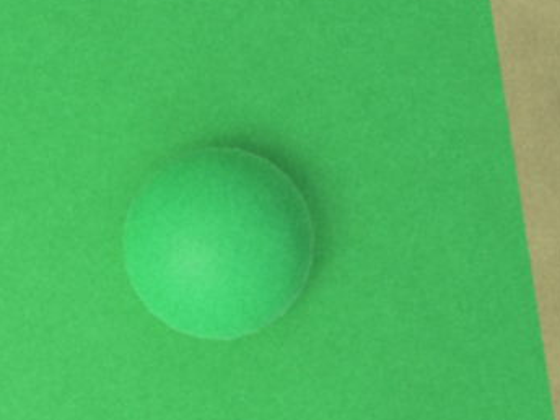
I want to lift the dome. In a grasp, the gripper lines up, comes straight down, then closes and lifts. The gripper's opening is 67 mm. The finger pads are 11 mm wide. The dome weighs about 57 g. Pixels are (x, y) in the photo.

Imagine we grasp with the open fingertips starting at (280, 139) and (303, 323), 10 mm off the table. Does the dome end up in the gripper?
No
